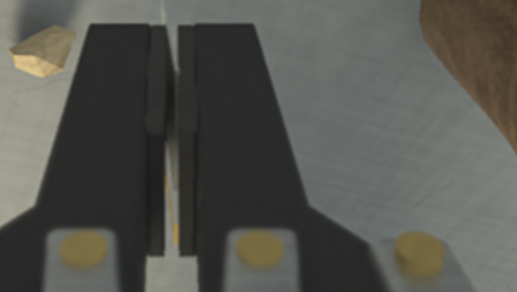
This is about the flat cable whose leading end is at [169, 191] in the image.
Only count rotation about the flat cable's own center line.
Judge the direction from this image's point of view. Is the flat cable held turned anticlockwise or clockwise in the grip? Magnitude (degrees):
anticlockwise, 5°
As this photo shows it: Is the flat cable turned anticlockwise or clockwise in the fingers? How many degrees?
anticlockwise, 5°
